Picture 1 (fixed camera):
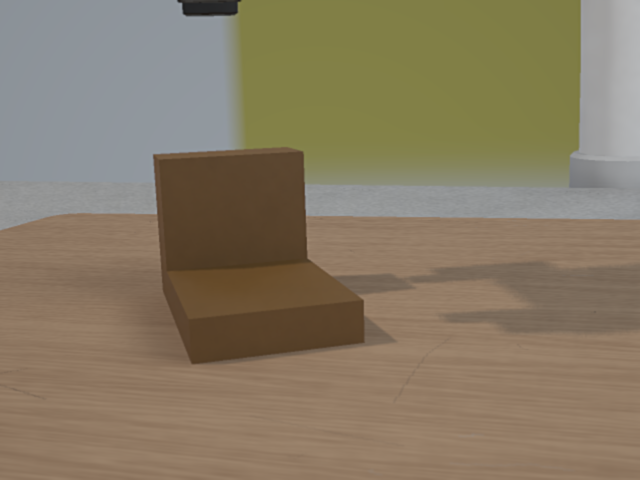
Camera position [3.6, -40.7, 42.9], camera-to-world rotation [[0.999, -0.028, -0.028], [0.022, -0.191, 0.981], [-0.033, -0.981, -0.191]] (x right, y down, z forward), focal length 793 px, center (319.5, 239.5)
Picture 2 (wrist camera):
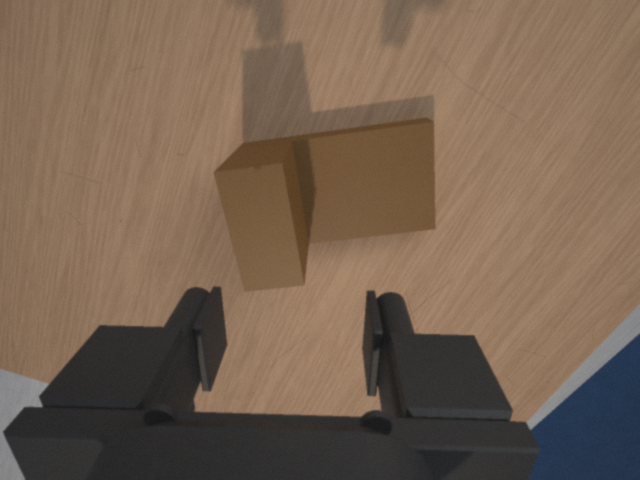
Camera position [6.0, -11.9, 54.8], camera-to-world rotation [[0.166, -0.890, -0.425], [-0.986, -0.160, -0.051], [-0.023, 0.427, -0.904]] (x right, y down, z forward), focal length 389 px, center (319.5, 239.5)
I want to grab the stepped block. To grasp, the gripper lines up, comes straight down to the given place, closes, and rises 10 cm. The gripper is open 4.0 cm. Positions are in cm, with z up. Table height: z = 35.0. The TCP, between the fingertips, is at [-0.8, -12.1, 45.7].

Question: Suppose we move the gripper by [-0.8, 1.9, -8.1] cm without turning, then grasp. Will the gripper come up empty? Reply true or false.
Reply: false

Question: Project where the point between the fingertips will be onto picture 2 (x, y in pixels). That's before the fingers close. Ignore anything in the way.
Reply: [267, 223]

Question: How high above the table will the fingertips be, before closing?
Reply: 2.6 cm
